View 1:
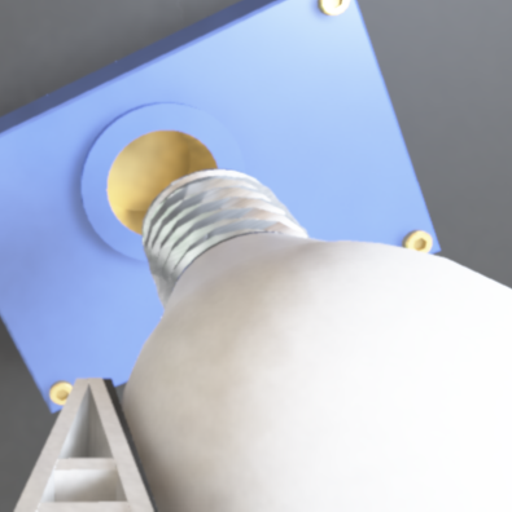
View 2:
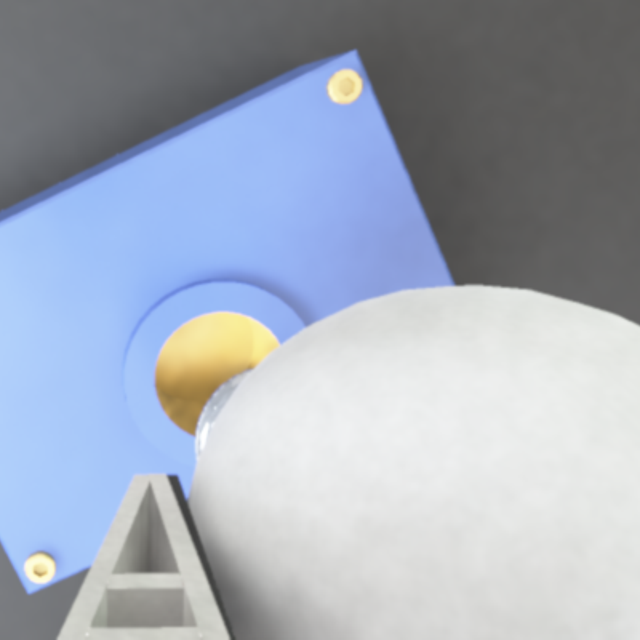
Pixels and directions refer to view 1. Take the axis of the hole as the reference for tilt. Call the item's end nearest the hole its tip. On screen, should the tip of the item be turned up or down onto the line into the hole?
down
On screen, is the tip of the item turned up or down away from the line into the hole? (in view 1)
up
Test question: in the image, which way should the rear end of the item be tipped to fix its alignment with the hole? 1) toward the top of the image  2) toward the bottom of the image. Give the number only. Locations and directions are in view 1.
1
